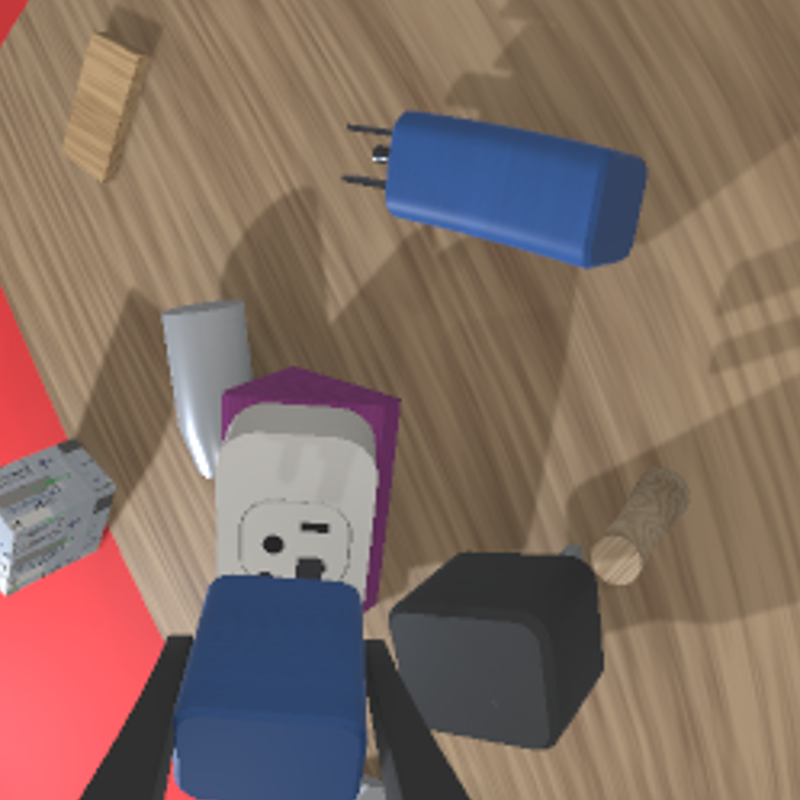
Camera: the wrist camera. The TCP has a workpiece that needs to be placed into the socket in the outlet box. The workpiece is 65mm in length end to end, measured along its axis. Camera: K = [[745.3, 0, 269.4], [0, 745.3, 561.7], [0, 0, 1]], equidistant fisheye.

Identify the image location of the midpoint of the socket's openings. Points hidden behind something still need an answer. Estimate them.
(294, 546)
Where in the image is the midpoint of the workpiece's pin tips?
(288, 580)
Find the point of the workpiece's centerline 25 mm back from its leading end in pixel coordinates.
(281, 638)
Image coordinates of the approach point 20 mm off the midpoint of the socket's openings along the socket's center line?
(288, 588)
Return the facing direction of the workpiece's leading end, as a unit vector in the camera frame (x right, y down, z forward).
[0.08, -0.50, 0.86]
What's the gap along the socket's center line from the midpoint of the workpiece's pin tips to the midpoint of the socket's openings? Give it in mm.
18.6 mm
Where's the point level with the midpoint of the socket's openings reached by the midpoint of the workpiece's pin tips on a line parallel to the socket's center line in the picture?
(293, 541)
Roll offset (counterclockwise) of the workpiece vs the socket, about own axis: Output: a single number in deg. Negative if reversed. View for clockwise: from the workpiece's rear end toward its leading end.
0
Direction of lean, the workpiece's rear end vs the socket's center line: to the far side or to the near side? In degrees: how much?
Near side, 3 degrees
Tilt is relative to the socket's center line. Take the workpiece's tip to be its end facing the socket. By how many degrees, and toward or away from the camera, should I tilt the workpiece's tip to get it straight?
3 degrees, toward the camera.
